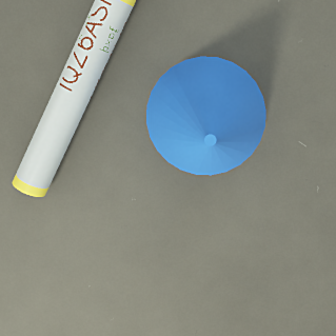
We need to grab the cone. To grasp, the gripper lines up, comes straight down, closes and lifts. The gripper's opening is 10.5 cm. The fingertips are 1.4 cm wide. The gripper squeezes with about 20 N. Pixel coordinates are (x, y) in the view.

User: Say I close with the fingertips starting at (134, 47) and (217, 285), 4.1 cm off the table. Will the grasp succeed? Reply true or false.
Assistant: false
